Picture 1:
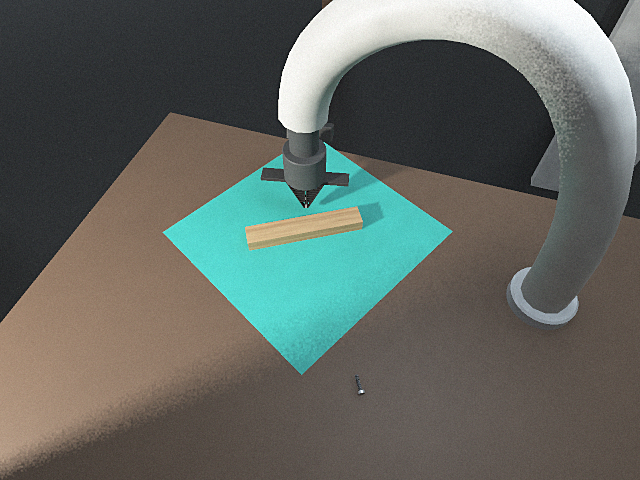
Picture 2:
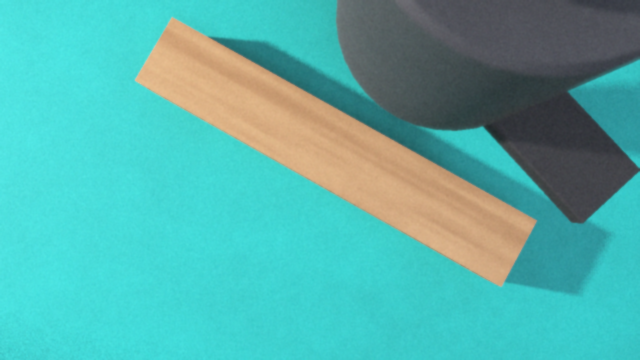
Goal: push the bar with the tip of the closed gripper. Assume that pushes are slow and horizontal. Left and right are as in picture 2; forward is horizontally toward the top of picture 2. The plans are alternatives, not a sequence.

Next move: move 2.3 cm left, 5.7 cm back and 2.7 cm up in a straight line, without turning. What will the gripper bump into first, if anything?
Nothing

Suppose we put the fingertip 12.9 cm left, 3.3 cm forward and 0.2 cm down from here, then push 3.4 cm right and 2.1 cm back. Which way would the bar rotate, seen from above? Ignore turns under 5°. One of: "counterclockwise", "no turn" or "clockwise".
no turn

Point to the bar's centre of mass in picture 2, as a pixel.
(333, 152)

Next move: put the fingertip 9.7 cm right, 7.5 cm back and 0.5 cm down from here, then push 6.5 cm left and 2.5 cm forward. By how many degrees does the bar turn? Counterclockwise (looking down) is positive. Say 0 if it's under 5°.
0

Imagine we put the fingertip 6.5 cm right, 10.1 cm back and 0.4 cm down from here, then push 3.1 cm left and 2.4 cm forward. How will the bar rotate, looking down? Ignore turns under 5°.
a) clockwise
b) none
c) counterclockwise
b

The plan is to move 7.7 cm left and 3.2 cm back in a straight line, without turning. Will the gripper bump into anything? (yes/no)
yes

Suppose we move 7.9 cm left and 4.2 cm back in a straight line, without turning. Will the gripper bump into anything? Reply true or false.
true

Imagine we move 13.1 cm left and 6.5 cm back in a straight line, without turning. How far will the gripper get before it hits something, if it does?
About 2.1 cm
